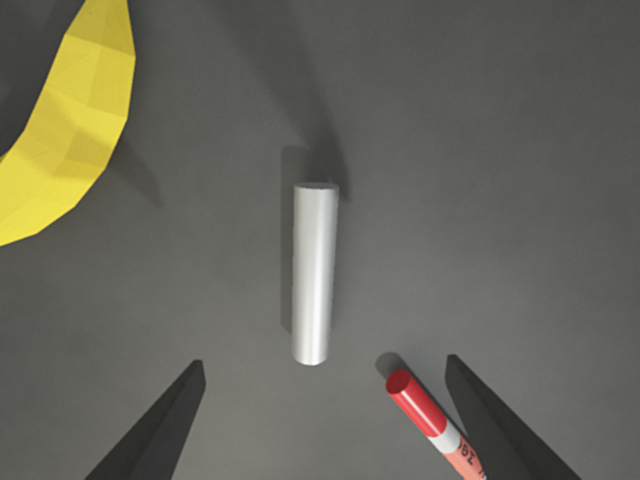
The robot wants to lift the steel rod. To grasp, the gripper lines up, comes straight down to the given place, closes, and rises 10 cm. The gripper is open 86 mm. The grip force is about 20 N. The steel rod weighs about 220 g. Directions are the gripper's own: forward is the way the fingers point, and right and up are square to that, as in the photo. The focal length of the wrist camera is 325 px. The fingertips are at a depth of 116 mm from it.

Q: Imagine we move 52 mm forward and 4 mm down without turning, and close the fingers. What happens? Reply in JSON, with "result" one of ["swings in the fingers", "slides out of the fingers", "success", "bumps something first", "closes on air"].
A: {"result": "success"}

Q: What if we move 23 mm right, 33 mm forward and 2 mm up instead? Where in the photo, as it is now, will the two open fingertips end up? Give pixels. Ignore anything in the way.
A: (279, 314) and (469, 310)

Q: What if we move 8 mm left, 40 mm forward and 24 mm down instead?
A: (221, 354) and (394, 351)
